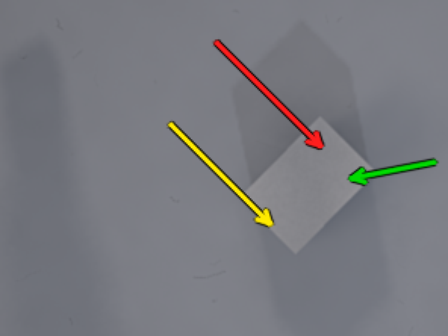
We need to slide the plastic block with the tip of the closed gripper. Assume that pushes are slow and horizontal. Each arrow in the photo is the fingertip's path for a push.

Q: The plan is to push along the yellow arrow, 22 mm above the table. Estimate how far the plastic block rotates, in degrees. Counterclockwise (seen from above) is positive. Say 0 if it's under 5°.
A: 43
